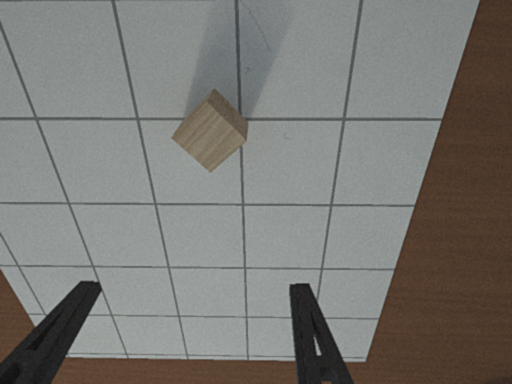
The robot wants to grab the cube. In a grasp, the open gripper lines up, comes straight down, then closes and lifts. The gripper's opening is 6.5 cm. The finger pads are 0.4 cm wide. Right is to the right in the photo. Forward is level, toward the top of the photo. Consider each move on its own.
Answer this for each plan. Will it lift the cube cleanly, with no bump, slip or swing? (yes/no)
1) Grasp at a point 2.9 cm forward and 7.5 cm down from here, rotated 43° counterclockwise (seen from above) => yes
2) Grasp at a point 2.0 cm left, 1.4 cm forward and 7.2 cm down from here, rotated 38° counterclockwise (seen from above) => no
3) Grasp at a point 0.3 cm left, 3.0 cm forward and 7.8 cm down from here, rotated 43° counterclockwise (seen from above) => yes
